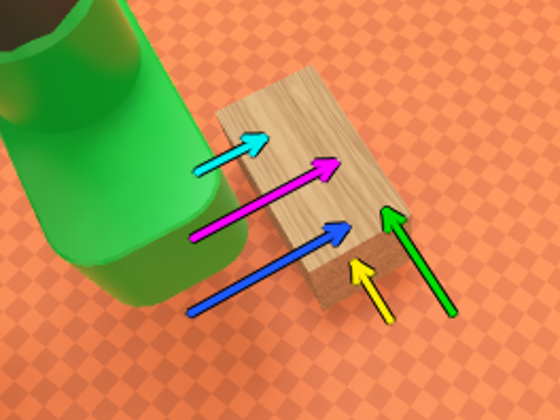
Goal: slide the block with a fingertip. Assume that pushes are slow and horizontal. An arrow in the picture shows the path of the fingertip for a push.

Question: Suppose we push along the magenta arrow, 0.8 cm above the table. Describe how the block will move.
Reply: It slides, and turns clockwise by about 25° (seen from above).
